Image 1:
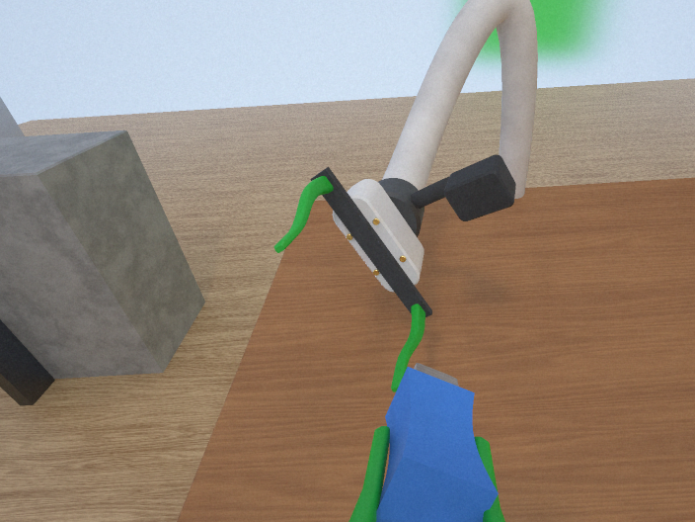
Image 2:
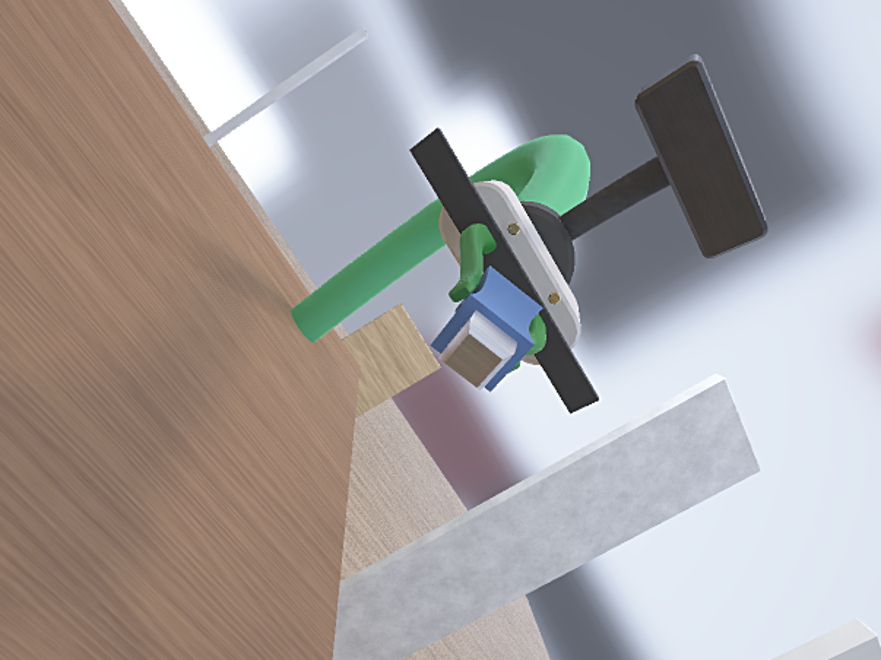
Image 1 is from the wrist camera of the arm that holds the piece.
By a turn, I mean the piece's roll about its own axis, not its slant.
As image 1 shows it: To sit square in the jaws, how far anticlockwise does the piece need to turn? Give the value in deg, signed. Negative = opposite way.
20

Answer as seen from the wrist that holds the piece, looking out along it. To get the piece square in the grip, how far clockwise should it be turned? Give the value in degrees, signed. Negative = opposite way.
-20

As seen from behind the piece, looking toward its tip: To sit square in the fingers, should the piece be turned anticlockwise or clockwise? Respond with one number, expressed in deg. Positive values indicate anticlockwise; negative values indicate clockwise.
20

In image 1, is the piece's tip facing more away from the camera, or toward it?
Away

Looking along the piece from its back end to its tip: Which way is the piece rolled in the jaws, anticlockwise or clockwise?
Clockwise
